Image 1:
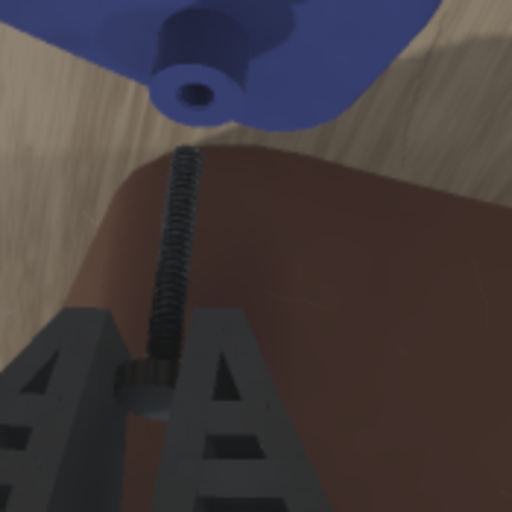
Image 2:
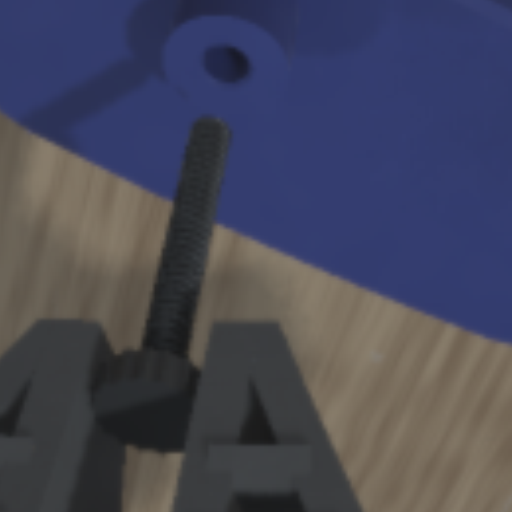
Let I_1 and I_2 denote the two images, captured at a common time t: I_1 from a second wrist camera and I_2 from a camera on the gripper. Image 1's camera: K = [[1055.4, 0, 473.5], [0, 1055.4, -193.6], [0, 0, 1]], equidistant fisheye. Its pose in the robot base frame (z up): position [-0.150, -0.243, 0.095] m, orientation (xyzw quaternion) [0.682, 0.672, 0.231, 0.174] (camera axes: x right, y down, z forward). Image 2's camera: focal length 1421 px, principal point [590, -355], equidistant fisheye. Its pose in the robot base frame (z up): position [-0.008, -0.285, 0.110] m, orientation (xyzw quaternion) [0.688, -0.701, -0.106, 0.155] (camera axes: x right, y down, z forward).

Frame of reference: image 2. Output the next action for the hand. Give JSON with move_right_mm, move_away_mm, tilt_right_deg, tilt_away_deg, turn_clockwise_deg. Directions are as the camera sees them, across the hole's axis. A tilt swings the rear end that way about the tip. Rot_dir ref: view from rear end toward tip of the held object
{"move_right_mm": 0.0, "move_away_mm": -0.1, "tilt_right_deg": 0, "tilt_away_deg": 0, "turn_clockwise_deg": 0}
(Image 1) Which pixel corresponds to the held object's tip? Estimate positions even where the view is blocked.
[188, 153]
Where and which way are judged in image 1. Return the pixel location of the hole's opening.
[196, 97]
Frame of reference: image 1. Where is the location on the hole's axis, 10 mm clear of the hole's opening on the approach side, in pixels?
[185, 177]
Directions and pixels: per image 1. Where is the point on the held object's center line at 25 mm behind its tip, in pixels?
[159, 394]
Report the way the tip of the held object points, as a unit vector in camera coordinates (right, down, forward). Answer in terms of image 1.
[-0.08, -0.55, 0.83]
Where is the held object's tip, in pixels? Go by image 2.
[211, 130]
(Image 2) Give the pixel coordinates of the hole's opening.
[225, 66]
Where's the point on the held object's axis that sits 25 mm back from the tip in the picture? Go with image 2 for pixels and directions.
[153, 407]
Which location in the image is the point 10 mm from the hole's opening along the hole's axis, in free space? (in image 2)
[205, 155]
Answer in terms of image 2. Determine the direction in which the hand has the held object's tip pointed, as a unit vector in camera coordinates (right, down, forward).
[-0.07, -0.36, 0.93]
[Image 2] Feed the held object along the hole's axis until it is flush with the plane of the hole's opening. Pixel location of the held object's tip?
[225, 67]
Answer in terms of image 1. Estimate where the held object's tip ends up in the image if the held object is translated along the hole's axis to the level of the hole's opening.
[196, 96]
